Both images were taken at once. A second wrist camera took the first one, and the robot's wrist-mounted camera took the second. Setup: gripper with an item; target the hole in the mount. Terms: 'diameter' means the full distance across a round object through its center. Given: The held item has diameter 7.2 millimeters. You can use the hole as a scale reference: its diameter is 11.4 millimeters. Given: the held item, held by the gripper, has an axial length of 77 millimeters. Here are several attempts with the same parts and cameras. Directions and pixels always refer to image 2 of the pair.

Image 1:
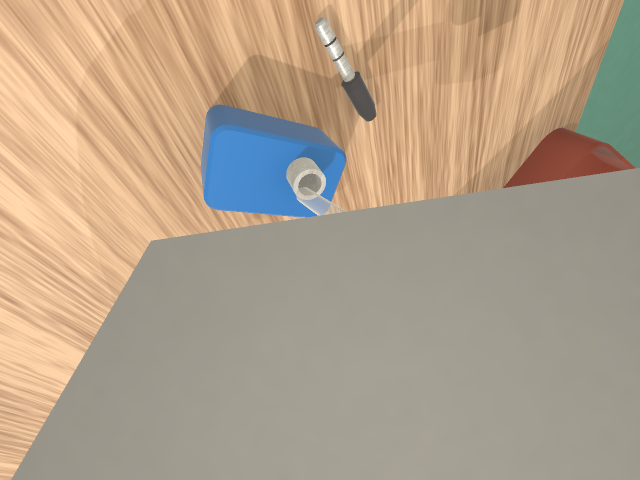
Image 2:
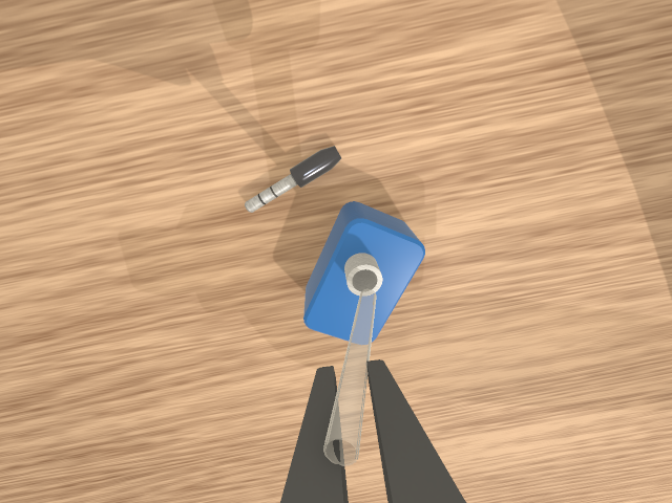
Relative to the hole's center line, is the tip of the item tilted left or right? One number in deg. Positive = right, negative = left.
10
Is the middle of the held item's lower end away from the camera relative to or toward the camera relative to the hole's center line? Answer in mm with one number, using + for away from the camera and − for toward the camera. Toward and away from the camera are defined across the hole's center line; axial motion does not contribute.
4.9
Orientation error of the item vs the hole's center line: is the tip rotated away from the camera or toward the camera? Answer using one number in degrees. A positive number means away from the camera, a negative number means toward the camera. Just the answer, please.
11
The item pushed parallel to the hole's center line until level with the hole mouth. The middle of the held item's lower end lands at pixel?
(366, 290)
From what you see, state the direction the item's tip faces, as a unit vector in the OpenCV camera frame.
[0.17, -0.27, 0.95]

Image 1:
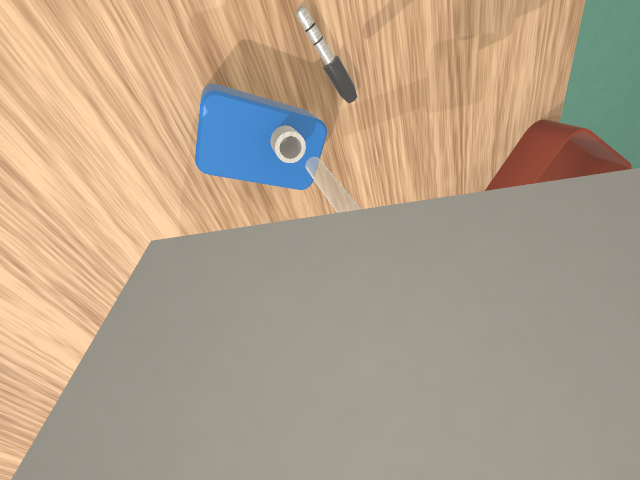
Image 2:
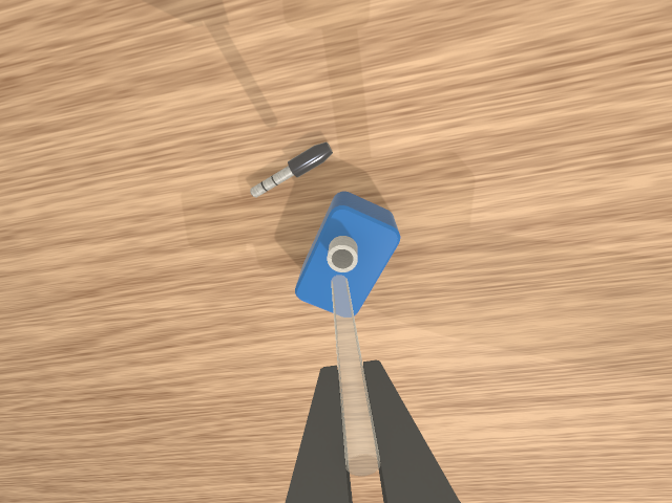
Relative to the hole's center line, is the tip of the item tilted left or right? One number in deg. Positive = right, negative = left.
-6
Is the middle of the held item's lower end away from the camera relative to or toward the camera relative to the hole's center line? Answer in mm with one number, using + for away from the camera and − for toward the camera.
-3.4
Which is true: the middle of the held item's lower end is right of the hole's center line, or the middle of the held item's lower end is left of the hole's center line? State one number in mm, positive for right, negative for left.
-0.4
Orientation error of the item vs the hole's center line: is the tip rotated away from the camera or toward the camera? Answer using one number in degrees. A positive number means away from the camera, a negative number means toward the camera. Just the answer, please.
2
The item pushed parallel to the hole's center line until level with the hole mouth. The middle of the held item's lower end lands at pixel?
(342, 253)
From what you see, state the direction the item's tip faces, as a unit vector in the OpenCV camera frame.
[-0.05, -0.40, 0.91]

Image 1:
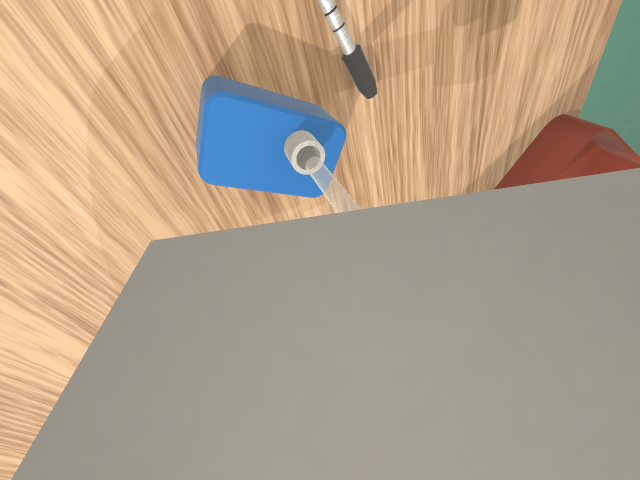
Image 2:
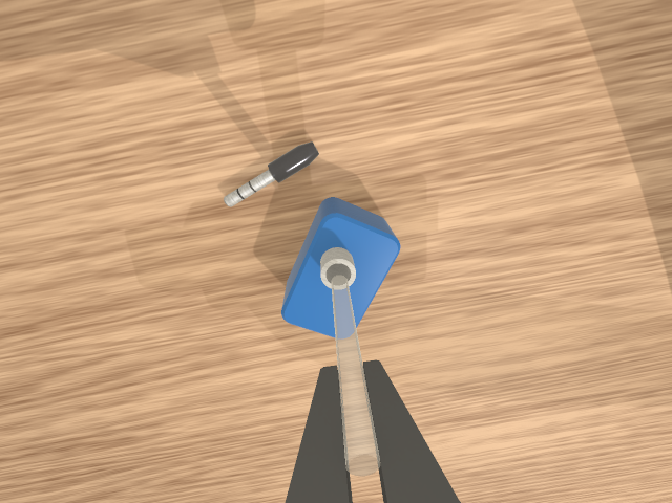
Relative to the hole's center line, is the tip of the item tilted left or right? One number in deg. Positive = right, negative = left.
0
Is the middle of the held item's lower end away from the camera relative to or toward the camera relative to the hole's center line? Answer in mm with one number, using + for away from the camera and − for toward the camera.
0.0
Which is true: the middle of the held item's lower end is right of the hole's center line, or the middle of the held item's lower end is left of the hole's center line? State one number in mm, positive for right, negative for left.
0.0
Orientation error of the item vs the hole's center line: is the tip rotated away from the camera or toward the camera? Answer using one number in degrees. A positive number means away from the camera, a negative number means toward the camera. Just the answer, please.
0
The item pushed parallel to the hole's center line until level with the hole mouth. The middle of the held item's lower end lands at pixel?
(338, 274)
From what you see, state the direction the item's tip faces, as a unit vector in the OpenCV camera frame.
[-0.05, -0.40, 0.91]

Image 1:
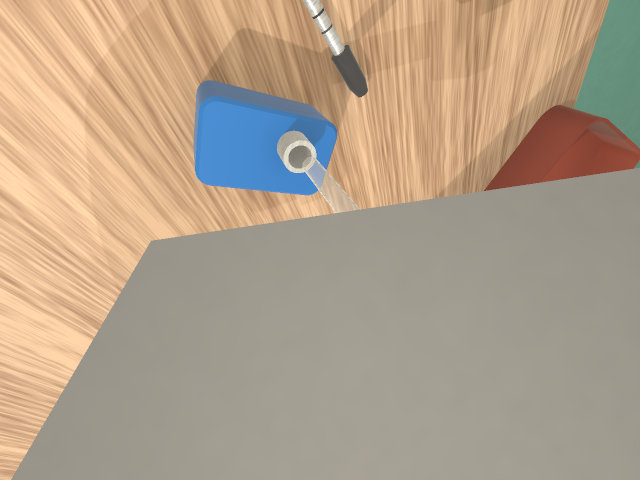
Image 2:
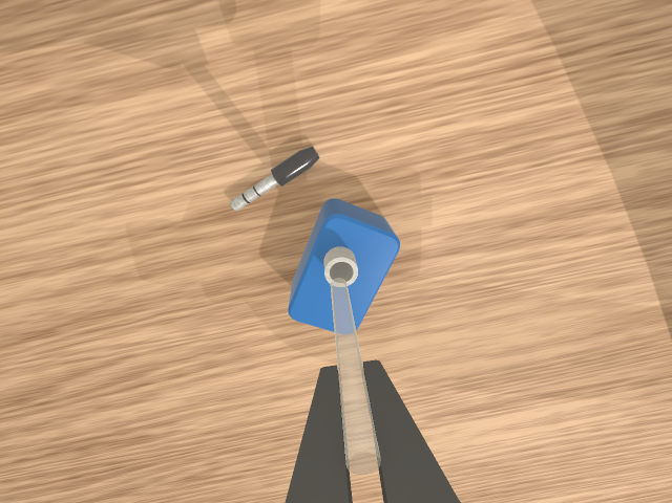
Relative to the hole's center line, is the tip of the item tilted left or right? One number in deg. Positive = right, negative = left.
0
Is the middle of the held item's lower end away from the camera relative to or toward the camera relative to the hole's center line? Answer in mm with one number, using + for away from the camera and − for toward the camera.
-1.1
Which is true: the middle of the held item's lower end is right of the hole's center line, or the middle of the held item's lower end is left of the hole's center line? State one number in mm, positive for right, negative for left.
-2.0
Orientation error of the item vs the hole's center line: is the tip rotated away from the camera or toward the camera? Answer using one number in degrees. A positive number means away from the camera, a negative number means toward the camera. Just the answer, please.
2
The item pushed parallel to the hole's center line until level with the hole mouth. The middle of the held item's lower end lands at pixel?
(337, 271)
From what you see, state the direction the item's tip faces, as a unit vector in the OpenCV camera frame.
[-0.06, -0.38, 0.92]

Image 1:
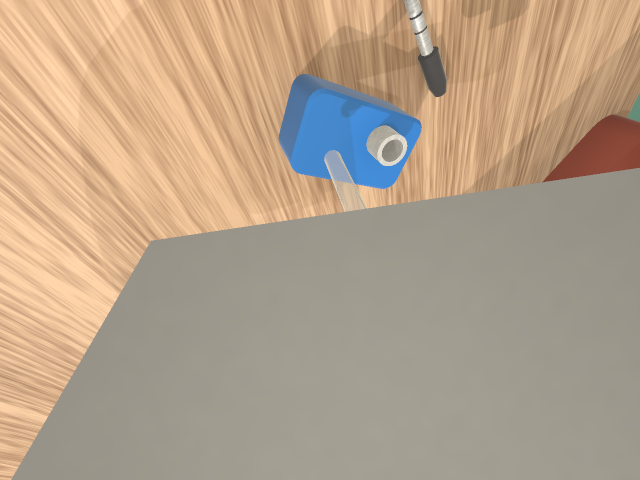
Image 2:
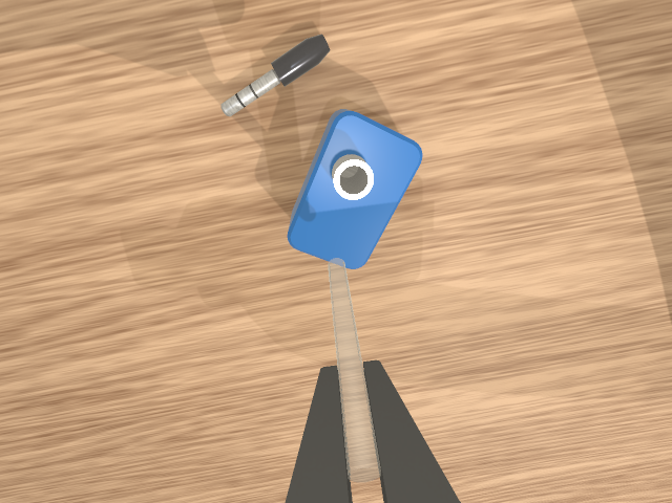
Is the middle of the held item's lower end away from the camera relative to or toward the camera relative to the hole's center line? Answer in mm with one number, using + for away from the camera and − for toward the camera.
31.0
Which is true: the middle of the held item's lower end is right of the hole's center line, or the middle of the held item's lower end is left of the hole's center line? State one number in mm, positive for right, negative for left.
-14.8
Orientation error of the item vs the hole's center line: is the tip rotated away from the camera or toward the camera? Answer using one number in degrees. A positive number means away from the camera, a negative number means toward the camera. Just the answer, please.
-7
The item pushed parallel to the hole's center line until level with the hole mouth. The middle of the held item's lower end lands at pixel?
(335, 256)
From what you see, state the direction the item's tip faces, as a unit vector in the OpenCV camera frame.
[-0.08, -0.55, 0.83]
